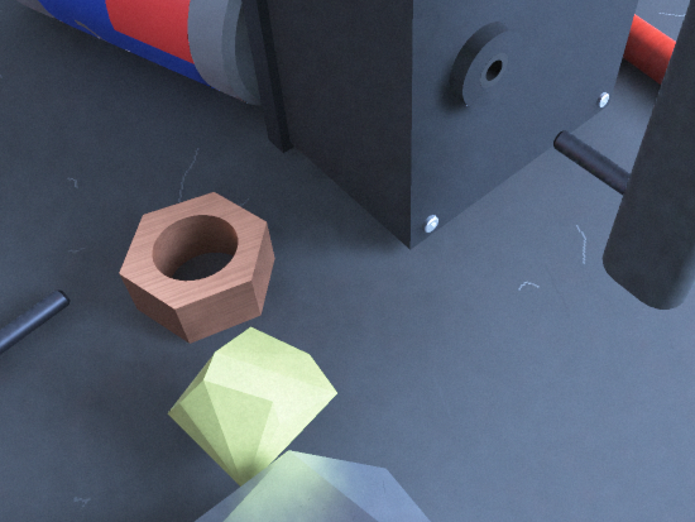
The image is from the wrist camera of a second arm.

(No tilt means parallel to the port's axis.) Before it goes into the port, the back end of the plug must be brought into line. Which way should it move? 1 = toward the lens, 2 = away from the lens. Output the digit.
1
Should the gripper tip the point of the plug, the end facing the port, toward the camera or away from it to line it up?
Away from it
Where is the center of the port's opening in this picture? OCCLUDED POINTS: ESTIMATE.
(494, 70)
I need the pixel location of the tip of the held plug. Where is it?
(558, 137)
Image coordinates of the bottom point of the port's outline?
(487, 80)
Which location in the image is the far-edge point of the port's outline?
(498, 73)
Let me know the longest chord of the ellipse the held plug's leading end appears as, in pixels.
15 px
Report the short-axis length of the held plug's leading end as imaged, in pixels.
4 px
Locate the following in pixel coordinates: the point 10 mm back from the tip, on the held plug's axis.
(602, 167)
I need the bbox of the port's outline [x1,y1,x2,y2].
[485, 59, 502, 80]
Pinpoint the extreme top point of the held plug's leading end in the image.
(562, 131)
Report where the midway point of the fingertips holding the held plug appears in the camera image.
(680, 240)
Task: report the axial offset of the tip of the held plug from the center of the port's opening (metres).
0.0192 m
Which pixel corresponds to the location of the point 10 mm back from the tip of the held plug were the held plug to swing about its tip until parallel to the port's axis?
(600, 168)
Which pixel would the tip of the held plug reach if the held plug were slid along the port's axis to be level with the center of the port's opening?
(483, 84)
